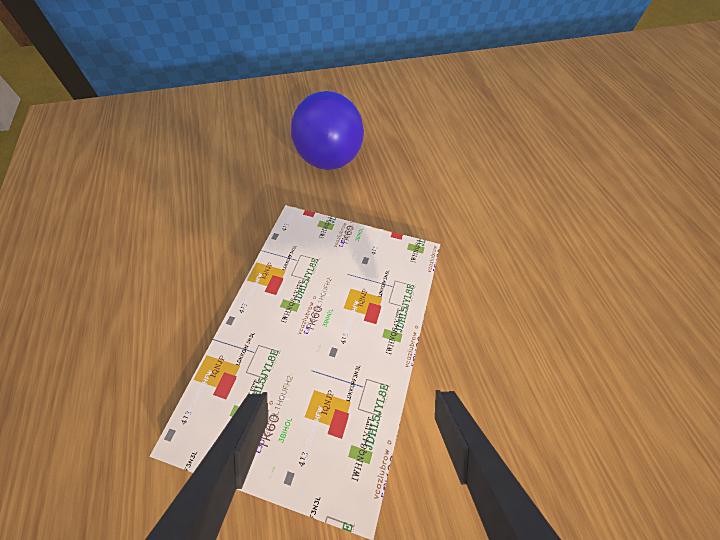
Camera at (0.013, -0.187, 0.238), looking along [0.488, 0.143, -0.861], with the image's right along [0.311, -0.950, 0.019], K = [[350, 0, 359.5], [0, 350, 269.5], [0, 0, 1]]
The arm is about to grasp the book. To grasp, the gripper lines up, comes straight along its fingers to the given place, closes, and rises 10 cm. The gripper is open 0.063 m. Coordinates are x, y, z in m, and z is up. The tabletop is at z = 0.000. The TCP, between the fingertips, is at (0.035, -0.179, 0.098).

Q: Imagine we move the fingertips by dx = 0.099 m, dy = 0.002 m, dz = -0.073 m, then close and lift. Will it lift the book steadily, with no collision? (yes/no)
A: no

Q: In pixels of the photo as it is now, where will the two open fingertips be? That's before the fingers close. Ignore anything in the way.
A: (349, 279) and (439, 279)

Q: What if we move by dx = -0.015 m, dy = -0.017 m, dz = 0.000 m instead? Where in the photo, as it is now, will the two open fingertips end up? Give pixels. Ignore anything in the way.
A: (293, 464) and (472, 460)
